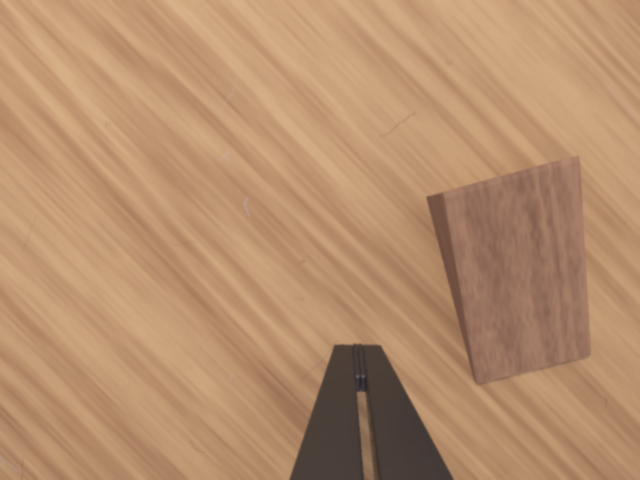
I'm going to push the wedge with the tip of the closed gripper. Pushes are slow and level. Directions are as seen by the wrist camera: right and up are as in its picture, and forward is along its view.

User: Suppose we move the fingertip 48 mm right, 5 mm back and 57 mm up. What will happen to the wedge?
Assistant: It slides, and turns clockwise by about 30° (seen from above).
